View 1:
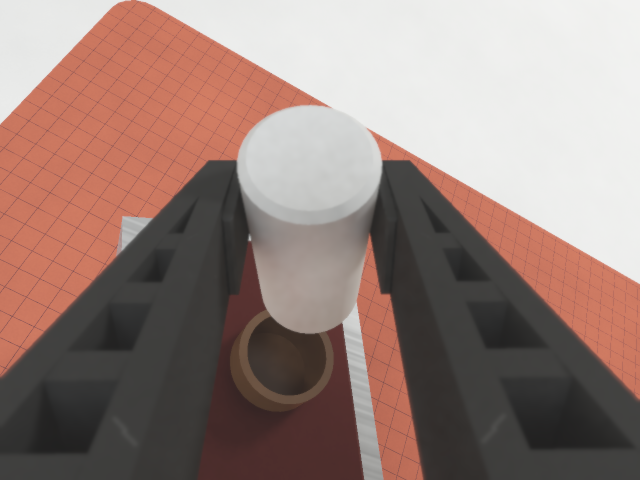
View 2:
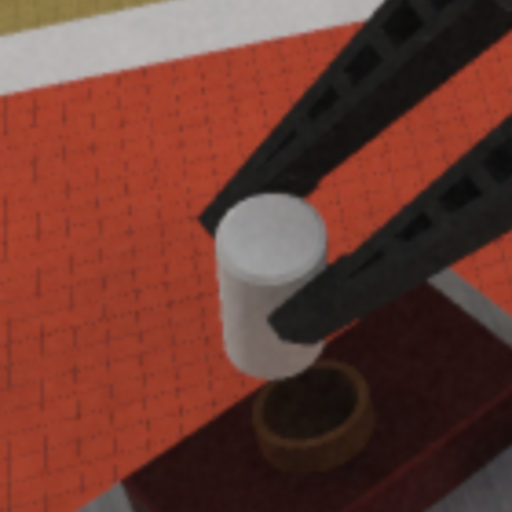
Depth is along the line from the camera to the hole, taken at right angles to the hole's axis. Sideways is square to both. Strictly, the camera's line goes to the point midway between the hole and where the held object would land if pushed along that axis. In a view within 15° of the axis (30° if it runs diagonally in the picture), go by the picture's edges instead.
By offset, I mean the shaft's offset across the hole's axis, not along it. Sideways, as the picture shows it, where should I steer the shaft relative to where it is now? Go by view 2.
Further right
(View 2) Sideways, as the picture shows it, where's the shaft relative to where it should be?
Too far left
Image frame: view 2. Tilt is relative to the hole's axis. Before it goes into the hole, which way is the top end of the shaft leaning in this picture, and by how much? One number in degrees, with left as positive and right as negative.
-6°
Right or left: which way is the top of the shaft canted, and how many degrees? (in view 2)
Right, 6 degrees
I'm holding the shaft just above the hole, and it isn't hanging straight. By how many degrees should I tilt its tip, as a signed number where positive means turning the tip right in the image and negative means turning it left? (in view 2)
6°
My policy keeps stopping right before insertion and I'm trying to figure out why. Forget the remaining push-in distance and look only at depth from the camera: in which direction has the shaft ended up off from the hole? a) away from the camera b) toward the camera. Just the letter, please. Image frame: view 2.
b
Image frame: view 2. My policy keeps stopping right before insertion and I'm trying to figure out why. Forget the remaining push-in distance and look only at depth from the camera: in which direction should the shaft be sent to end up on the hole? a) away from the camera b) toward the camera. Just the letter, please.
a
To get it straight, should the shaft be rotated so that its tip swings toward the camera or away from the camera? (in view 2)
Toward the camera
